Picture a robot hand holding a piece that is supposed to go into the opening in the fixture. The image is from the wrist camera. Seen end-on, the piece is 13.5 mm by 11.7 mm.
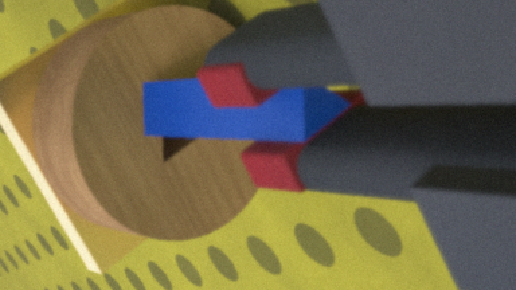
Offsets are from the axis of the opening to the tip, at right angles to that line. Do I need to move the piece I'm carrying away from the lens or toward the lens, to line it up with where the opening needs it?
I need to move it away from the lens.

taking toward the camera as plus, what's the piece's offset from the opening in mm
+7 mm

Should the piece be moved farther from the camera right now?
Yes

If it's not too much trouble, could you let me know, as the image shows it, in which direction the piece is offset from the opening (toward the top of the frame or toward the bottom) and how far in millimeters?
Toward the top of the frame, 6 mm

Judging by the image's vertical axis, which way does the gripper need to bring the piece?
Down

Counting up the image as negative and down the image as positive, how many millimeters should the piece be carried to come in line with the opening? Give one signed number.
+6 mm
